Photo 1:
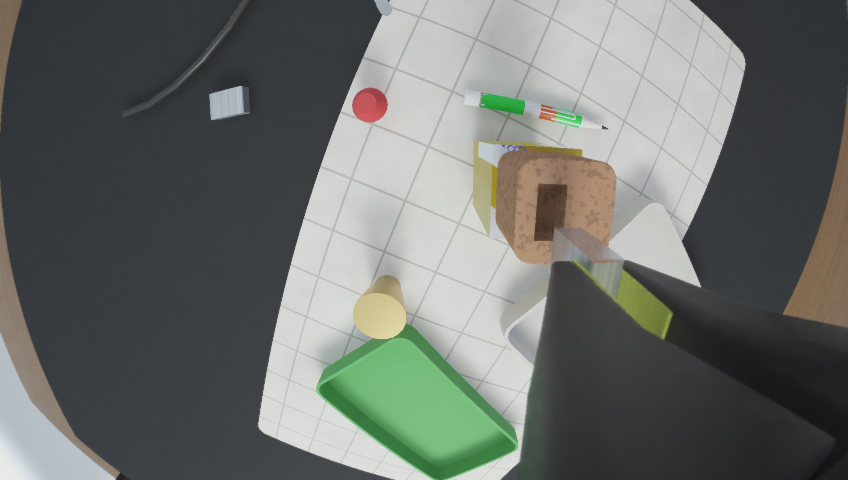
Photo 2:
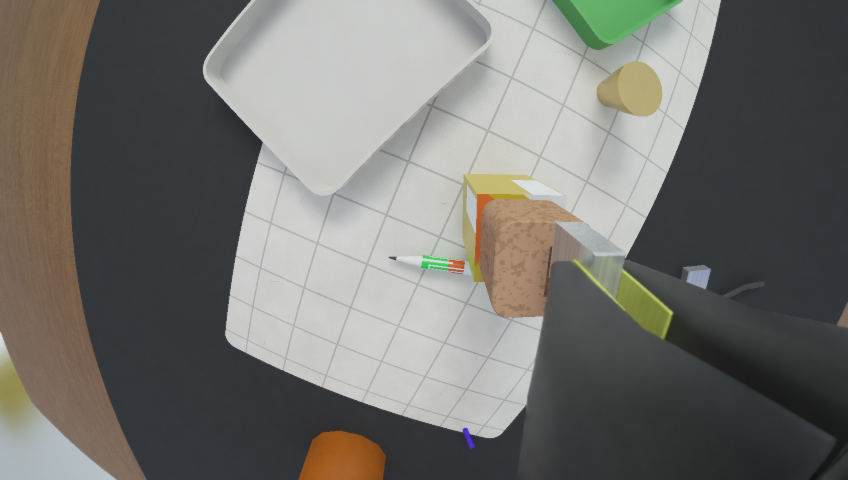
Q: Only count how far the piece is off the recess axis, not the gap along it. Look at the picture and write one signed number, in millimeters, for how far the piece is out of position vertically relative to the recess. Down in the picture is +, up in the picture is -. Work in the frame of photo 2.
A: -11 mm
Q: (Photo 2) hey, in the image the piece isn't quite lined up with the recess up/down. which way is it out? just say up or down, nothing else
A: up
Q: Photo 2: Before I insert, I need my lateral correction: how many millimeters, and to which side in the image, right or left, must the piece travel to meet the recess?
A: 3 mm, right
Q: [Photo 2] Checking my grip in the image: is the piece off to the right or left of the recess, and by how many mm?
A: Left, 3 mm
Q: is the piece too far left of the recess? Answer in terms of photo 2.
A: yes
